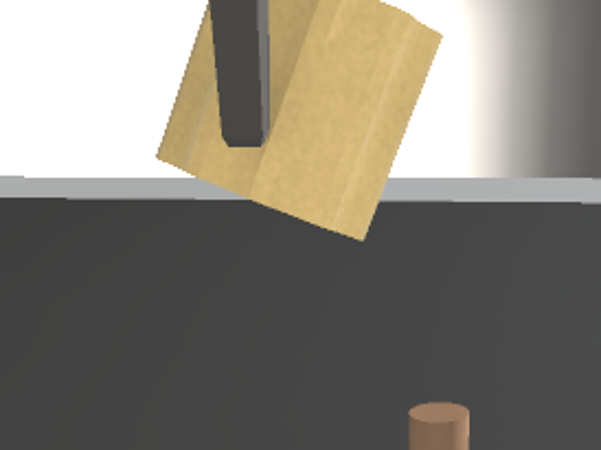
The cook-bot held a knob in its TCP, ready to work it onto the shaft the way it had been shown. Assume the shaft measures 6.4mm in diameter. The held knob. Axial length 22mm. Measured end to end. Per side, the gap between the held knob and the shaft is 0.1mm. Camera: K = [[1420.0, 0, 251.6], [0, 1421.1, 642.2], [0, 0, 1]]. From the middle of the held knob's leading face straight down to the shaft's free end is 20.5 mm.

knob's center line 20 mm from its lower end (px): (328, 11)
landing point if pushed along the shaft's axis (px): (269, 381)
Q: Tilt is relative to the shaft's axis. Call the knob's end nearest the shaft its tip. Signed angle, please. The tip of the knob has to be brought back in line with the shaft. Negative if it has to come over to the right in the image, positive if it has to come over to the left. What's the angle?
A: -23°
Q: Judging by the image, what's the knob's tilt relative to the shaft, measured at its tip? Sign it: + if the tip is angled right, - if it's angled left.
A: -23°
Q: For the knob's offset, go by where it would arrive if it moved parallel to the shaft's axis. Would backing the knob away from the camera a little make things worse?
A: Yes
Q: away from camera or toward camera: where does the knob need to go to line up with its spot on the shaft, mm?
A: toward camera, 12.4 mm
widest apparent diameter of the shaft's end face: 60 px
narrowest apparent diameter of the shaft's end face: 20 px
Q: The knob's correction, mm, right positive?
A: 18.7 mm
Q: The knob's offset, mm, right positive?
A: -18.7 mm
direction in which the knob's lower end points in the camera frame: [-0.35, 0.88, 0.31]
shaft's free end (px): (439, 412)
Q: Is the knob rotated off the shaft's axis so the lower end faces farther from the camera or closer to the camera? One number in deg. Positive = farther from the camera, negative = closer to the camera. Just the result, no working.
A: -10
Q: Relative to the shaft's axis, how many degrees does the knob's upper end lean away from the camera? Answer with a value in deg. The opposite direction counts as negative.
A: 10
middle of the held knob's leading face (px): (260, 199)
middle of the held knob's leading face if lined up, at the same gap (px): (441, 216)
